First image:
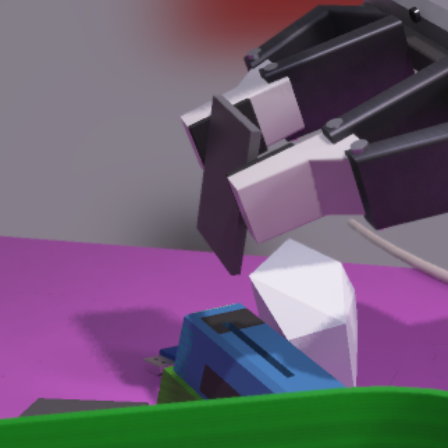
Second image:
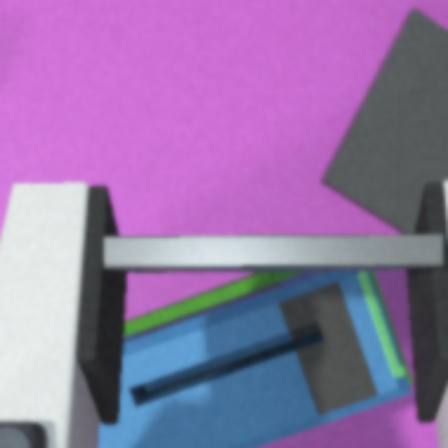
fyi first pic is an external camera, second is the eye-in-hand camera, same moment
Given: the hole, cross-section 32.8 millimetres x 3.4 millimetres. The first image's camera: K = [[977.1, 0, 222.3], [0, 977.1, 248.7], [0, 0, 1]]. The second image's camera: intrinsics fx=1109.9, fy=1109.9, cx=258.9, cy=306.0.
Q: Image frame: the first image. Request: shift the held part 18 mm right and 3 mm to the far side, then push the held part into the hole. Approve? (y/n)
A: No. Swing the held part's tail end 4 degrees right, pivoting on its leading end. Turn it 19 degrees counterclockwise, as seen from its tail end. Then make that move, and slide it straight in.
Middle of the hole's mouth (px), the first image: (257, 348)
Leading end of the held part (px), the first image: (217, 250)
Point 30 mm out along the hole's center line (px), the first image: (278, 264)
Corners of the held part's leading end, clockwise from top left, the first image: (196, 228), (205, 228), (240, 275), (230, 275)
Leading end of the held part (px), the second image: (258, 260)
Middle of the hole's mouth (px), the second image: (226, 364)
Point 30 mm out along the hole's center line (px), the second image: (218, 392)
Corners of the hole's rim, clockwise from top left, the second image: (128, 388), (317, 321), (324, 340), (135, 407)
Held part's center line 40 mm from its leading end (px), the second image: (272, 251)
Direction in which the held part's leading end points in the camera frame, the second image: [-0.04, -0.02, 1.00]
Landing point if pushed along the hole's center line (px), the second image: (259, 254)
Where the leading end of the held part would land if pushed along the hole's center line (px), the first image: (198, 339)

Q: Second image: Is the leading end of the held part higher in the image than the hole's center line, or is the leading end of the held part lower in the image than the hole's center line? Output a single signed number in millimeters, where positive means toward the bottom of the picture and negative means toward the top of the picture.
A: -18

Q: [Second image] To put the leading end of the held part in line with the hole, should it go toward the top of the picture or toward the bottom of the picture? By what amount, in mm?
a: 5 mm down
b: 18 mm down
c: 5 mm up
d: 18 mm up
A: b
